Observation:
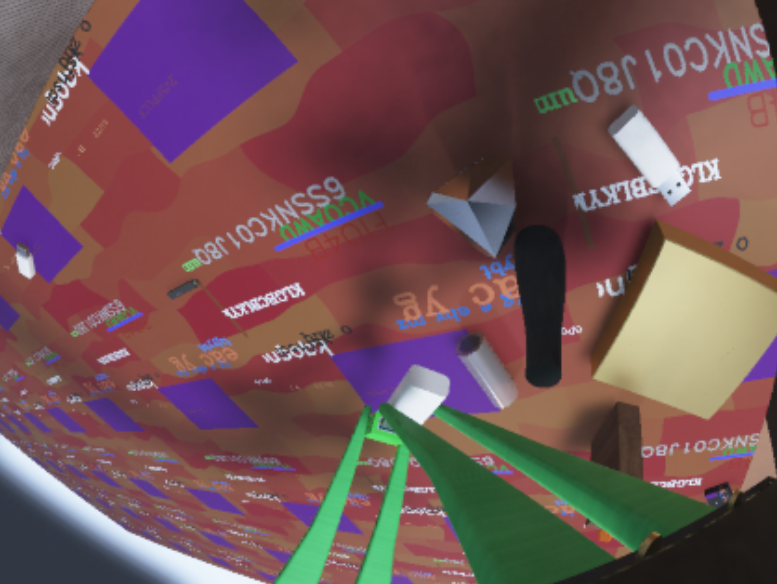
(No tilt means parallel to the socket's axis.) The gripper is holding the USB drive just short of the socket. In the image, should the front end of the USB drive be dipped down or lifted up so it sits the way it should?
up
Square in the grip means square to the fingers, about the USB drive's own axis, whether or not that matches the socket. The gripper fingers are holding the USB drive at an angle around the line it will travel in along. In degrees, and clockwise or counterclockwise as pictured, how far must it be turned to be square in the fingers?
24 degrees, counterclockwise
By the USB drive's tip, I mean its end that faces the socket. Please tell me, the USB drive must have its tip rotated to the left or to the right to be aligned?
To the right.
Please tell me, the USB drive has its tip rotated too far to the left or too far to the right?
Too far to the left.
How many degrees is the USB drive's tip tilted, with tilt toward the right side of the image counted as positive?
-9°
